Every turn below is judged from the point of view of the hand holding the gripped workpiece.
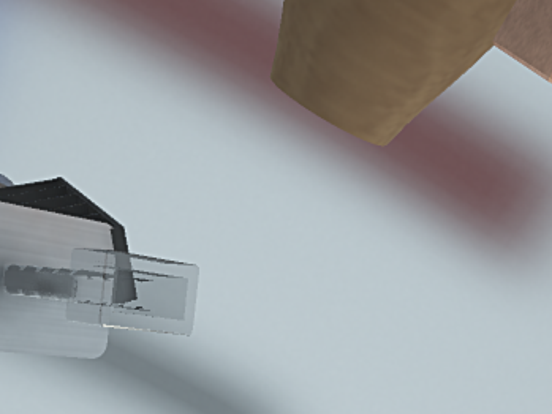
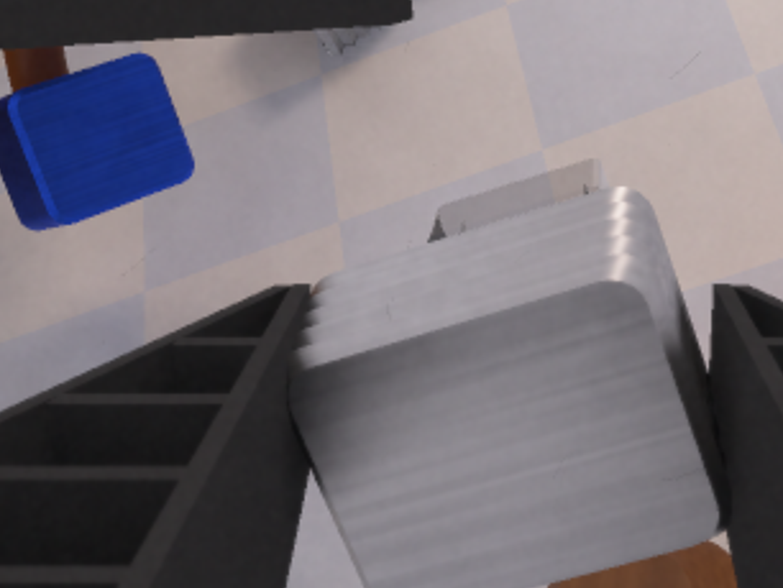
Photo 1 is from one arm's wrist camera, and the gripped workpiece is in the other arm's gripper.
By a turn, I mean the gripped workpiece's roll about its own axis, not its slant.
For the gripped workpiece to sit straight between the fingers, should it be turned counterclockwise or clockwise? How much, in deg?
19° clockwise
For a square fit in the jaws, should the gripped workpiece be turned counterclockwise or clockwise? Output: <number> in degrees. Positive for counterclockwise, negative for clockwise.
-19
